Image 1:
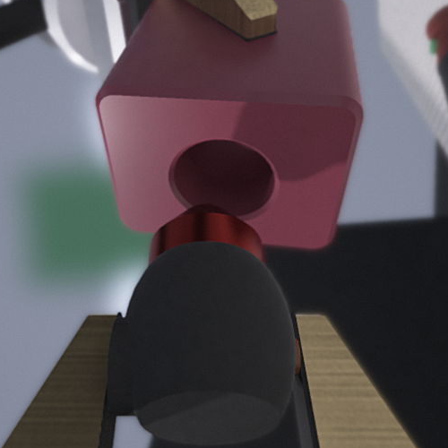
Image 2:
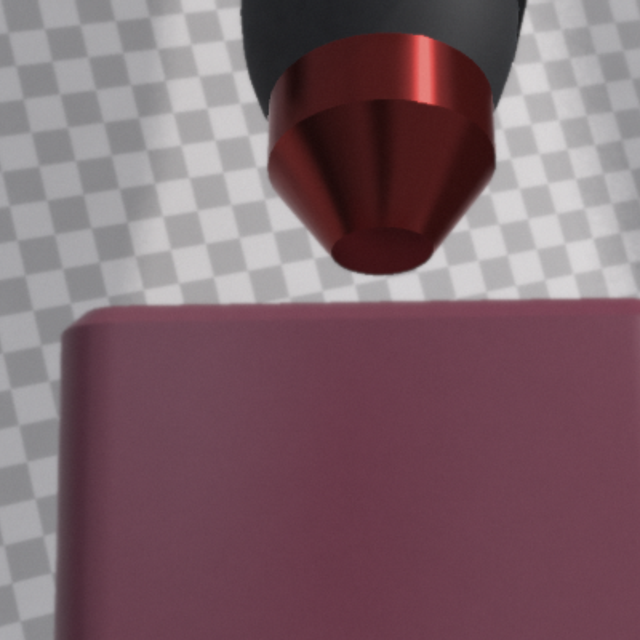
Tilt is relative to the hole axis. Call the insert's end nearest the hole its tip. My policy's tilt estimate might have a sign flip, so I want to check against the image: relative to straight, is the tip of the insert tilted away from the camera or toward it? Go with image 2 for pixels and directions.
The tip is tilted toward the camera.

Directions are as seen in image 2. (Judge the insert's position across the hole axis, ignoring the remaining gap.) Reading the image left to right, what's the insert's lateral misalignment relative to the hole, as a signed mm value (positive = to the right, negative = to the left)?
+1 mm

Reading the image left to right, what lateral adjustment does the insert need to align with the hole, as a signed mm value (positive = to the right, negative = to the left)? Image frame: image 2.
-1 mm

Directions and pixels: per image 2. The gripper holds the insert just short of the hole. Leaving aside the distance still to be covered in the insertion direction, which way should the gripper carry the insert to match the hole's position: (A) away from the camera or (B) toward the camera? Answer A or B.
A

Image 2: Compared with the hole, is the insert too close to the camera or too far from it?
Too close
